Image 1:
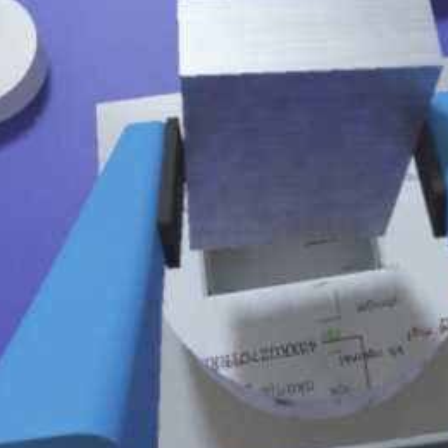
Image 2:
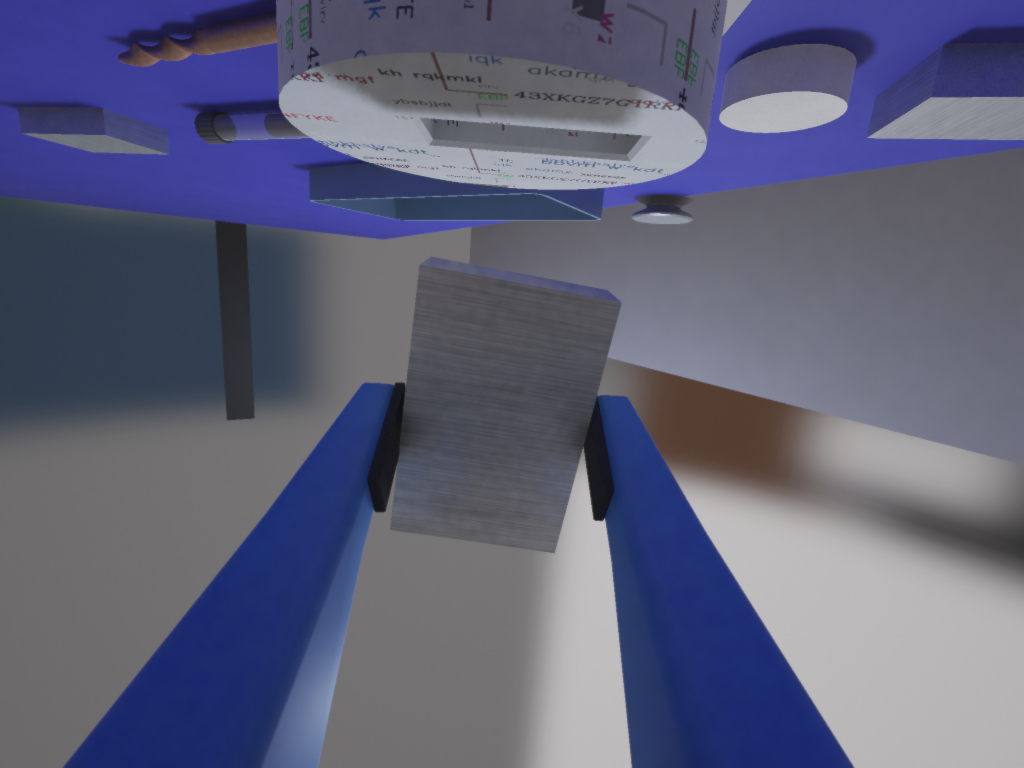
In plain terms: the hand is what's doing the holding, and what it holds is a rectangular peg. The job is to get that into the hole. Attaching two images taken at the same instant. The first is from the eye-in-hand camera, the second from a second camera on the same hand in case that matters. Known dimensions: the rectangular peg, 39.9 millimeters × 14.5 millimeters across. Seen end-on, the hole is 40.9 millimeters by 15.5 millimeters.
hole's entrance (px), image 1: (291, 248)
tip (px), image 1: (286, 211)
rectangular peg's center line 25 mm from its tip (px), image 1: (294, 151)
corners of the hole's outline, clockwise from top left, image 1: (200, 230), (372, 204), (383, 267), (206, 296)
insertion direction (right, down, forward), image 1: [-0.05, 0.45, 0.89]
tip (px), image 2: (521, 278)
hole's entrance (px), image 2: (530, 141)
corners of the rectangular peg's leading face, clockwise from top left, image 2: (419, 264), (431, 256), (607, 290), (621, 302)
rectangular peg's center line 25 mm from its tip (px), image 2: (500, 388)
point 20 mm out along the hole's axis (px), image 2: (522, 247)
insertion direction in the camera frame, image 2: [0.08, -0.97, -0.21]
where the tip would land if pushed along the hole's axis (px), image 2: (531, 142)
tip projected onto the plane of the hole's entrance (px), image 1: (289, 244)
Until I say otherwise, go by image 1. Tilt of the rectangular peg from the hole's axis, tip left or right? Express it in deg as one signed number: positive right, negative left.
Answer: -6
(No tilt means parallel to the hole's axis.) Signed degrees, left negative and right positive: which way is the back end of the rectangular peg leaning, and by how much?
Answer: +6°
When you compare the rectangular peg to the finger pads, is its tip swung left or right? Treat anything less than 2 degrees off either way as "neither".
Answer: left
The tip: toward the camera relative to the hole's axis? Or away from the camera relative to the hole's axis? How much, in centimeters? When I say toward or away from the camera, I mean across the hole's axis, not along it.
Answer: away, 0.11 cm
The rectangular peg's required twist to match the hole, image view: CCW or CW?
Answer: CCW
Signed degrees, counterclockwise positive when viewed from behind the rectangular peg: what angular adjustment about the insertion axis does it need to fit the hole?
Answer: +3
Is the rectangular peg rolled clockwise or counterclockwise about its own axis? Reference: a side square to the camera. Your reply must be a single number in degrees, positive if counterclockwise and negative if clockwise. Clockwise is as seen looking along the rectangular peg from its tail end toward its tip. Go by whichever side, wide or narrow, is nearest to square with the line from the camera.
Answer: 12
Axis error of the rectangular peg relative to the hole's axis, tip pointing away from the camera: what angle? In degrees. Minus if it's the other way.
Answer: -9
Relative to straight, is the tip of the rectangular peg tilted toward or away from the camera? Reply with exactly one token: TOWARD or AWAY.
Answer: TOWARD
